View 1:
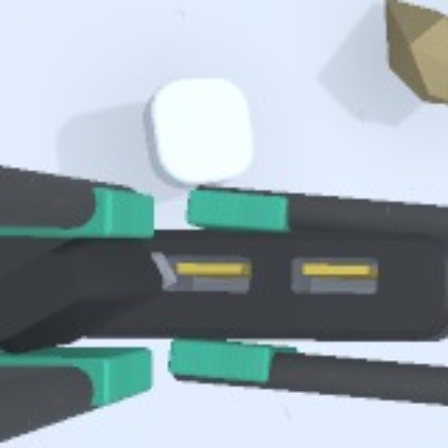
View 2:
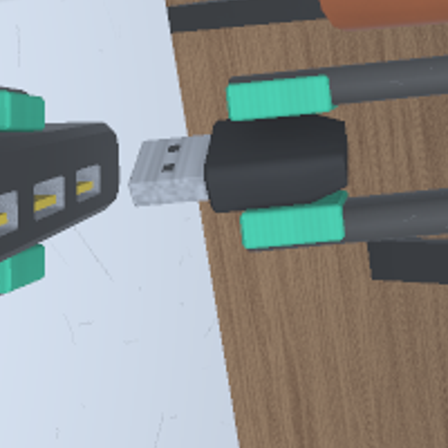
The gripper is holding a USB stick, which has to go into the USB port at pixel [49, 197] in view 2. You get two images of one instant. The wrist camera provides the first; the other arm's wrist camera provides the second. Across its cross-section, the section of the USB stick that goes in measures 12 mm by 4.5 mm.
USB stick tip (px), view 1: (132, 287)
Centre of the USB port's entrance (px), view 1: (207, 274)
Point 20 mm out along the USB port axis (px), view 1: (158, 263)
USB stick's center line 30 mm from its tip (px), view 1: (38, 295)
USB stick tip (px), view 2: (138, 173)
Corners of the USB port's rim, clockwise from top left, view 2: (33, 184), (63, 175), (64, 208), (35, 221)
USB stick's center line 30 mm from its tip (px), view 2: (328, 154)
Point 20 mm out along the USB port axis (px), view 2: (183, 195)
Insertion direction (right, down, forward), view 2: [-1.00, 0.01, -0.02]
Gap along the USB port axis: 12 mm
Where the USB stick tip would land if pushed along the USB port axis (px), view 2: (63, 173)
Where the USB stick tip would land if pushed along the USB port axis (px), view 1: (163, 292)

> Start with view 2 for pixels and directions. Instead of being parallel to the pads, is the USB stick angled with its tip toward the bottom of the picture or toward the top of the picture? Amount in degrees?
0 deg

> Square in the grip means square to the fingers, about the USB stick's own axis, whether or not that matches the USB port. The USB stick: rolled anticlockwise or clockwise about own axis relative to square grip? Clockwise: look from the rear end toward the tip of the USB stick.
Anticlockwise

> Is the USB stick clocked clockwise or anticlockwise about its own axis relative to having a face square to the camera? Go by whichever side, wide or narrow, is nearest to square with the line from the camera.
Anticlockwise

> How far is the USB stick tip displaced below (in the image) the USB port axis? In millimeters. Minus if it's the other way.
-4

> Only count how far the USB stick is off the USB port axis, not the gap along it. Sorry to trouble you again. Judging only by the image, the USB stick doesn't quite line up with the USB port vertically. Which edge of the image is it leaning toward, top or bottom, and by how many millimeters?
Top, 4 mm

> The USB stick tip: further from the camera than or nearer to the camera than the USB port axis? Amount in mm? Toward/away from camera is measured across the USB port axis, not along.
Further, 6 mm

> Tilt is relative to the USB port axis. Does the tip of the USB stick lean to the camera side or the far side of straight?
It leans to the far side, by 3°.

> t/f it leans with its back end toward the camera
true

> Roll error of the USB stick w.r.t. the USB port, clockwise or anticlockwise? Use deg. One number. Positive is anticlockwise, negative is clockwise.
30

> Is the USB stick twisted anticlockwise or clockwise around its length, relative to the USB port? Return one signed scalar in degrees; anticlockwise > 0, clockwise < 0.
30

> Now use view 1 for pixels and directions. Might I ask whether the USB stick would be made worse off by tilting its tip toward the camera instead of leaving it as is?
No

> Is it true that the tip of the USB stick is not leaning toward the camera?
Yes
